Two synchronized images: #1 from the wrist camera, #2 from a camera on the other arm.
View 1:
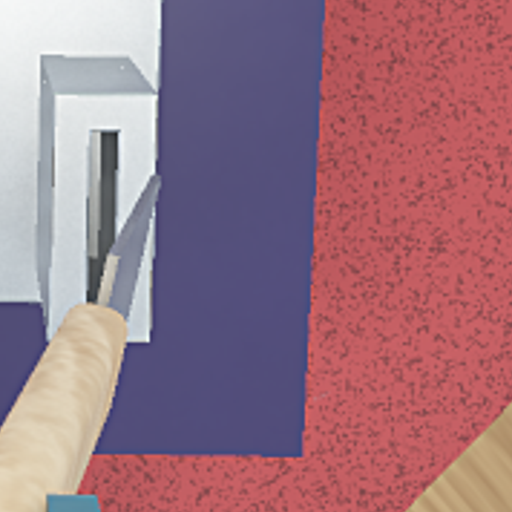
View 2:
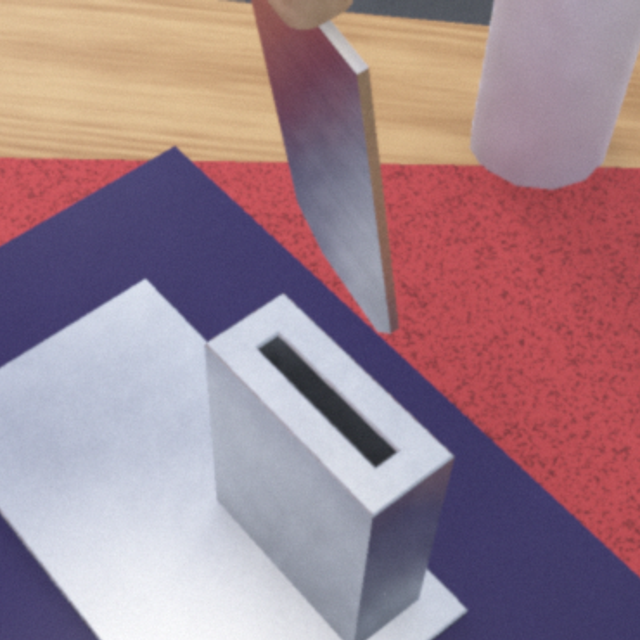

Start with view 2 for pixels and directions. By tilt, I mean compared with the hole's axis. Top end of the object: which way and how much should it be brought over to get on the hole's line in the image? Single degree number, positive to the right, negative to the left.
8°
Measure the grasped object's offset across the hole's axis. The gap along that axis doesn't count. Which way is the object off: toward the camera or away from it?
Away from the camera, 3.7 mm.
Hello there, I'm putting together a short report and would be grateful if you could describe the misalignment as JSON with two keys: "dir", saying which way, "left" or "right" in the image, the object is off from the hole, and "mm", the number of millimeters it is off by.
{"dir": "right", "mm": 2.8}
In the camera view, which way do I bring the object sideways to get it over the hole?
To the left
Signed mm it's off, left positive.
-2.8 mm
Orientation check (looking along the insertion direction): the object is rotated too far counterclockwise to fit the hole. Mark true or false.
False
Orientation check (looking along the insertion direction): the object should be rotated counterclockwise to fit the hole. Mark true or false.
True
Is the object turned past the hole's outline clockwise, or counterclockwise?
clockwise
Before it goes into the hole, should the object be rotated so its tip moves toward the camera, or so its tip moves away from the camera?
It should be rotated so its tip moves toward the camera.
